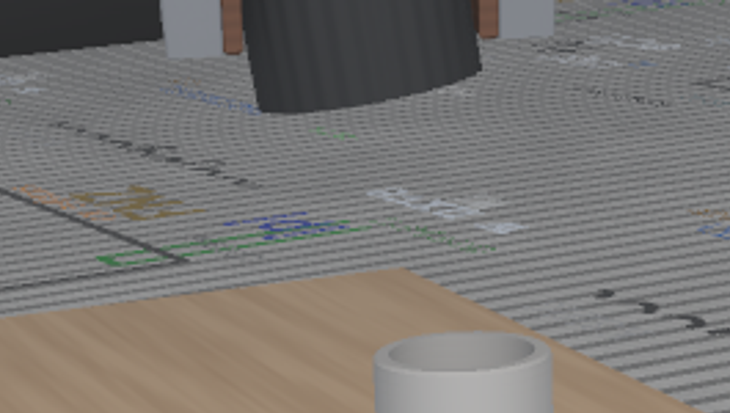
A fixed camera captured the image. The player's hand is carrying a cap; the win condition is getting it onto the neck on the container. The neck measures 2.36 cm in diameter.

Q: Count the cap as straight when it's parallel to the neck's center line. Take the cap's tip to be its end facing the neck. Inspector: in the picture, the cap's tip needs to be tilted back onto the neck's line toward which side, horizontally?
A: Left

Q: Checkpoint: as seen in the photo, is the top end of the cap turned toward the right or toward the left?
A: left

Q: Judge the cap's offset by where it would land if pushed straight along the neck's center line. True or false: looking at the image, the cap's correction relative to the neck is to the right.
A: True

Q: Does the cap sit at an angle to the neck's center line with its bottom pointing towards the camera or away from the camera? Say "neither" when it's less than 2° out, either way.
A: neither

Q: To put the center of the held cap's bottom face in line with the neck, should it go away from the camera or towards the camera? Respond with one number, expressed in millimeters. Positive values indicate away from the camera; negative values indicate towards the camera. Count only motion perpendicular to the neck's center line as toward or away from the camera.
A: -0.9

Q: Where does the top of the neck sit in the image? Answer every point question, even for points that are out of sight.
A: [461, 351]

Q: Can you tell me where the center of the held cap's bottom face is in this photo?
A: [370, 88]

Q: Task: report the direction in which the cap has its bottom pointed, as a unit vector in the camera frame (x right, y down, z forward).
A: [0.18, 0.93, 0.32]

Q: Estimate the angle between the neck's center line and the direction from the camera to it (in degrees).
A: 76

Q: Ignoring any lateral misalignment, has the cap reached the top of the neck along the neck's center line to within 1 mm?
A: no

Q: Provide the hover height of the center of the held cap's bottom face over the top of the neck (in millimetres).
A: 34.5

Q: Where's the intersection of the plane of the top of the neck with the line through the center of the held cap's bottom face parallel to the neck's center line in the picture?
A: [382, 352]
